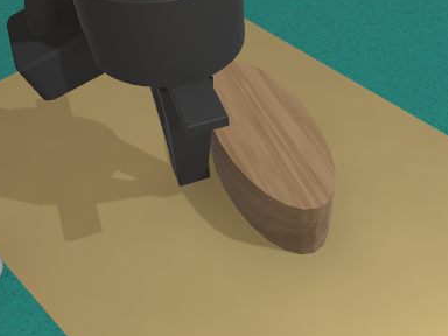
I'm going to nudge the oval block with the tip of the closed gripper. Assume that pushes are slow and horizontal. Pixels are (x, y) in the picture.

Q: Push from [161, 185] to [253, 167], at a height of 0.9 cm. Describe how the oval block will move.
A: It slides along with almost no turn.
